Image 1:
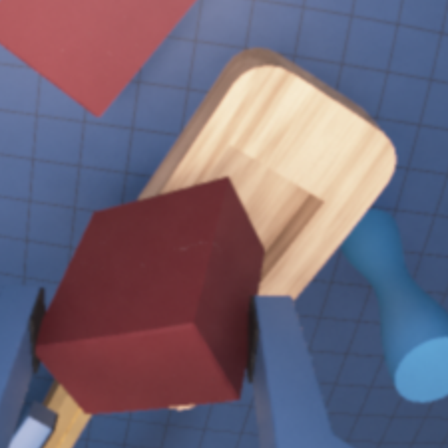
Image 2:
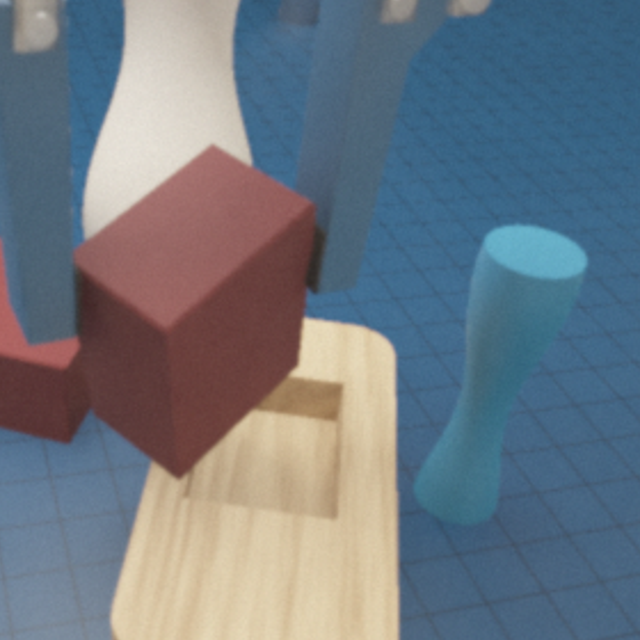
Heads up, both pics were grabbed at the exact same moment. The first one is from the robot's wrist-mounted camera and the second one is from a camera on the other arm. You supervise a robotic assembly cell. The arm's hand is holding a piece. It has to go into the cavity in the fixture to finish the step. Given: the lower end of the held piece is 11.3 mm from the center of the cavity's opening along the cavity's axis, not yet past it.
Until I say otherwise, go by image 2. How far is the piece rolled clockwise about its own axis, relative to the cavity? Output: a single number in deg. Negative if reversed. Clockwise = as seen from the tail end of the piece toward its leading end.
34
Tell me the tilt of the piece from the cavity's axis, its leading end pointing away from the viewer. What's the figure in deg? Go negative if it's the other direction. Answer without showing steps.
16
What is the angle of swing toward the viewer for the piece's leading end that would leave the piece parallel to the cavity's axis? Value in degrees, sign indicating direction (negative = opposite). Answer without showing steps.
16
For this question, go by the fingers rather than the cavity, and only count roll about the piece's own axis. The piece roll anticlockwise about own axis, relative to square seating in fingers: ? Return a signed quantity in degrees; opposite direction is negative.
27
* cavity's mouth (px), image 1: [231, 237]
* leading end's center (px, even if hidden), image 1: [179, 229]
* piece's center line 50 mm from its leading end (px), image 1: [135, 367]
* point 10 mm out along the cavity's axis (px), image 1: [233, 254]
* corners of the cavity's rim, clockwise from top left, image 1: [229, 144], [324, 201], [231, 319], [140, 270]
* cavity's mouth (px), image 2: [269, 436]
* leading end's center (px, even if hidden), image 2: [198, 391]
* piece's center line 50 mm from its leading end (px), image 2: [191, 239]
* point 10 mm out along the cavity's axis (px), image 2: [274, 404]
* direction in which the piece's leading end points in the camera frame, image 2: [0.01, 0.54, 0.84]
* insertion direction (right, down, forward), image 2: [-0.07, 0.75, 0.66]
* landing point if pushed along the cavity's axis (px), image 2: [195, 428]
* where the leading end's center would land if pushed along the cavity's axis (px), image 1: [179, 211]
